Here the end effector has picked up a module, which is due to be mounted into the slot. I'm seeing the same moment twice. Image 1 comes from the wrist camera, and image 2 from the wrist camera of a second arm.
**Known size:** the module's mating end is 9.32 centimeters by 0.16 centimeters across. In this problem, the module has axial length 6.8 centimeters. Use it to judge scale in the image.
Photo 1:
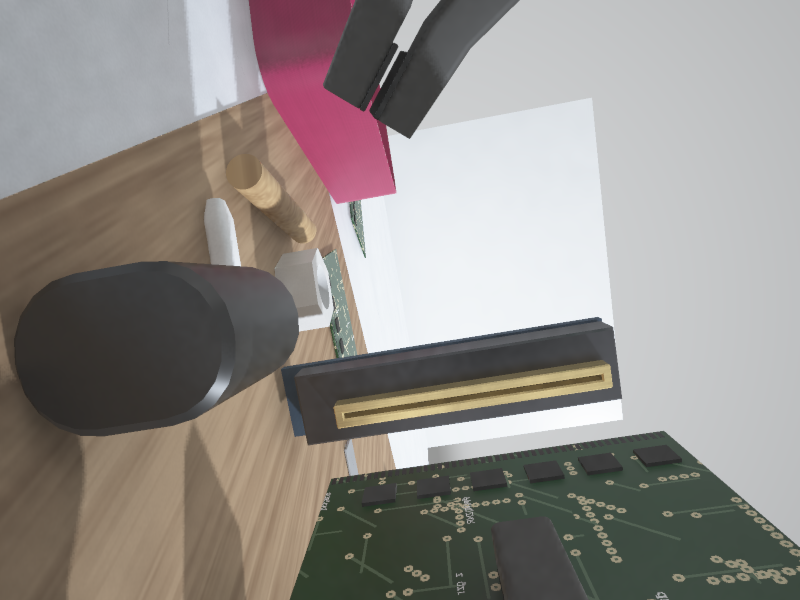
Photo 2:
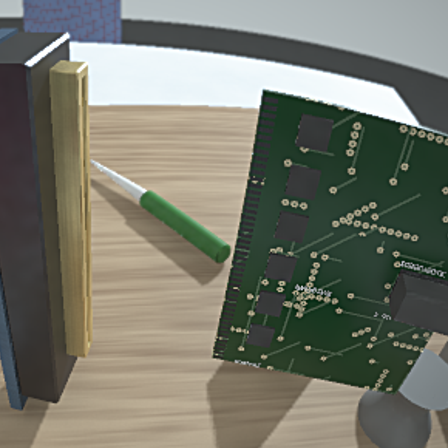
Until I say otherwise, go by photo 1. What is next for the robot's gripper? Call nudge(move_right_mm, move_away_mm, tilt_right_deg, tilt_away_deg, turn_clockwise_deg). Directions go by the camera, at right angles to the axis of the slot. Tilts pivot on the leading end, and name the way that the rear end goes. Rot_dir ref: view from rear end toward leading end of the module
nudge(-1.4, -4.8, 0, -2, 0)
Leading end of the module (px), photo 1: (494, 457)
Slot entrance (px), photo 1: (471, 397)
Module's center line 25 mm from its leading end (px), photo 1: (509, 506)
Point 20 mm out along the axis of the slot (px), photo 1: (476, 416)
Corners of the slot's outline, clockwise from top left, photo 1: (348, 413), (596, 375), (597, 381), (349, 418)
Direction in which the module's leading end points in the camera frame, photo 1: [0.04, -0.16, 0.99]
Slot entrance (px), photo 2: (87, 233)
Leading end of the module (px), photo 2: (235, 245)
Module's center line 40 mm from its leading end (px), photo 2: (369, 274)
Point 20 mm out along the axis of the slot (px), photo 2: (155, 245)
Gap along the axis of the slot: 42.0 mm
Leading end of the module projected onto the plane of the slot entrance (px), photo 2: (91, 219)
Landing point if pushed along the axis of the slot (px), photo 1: (478, 408)
